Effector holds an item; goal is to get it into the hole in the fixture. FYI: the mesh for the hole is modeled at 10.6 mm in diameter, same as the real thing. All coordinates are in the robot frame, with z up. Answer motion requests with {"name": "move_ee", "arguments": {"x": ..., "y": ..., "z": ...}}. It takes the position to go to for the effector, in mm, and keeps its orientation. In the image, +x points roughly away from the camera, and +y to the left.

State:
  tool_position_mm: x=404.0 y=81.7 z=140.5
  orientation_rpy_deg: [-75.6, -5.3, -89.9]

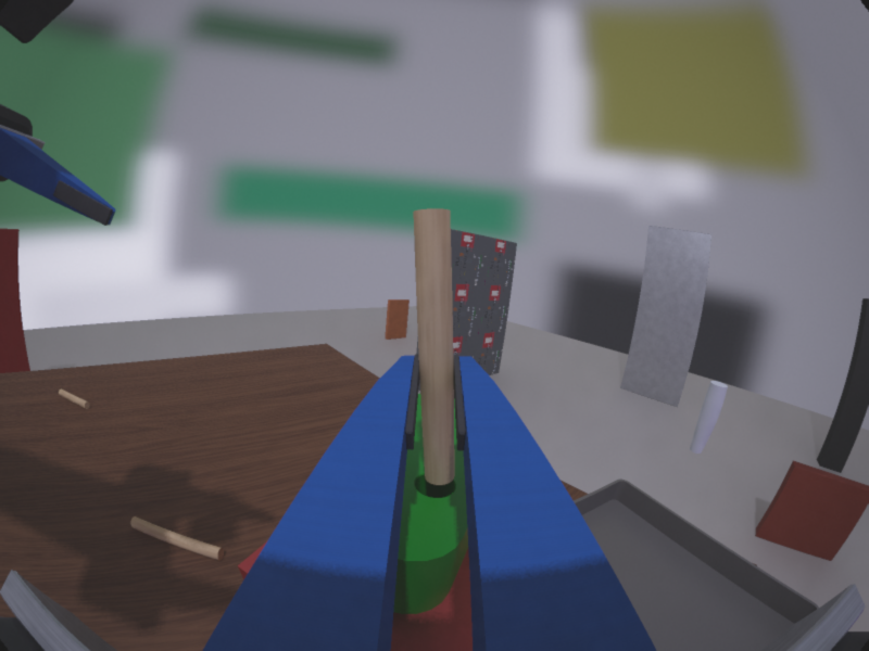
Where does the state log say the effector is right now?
x=404.0 y=81.7 z=140.5

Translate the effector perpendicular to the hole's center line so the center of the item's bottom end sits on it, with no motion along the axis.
{"name": "move_ee", "arguments": {"x": 400.9, "y": 82.8, "z": 140.5}}
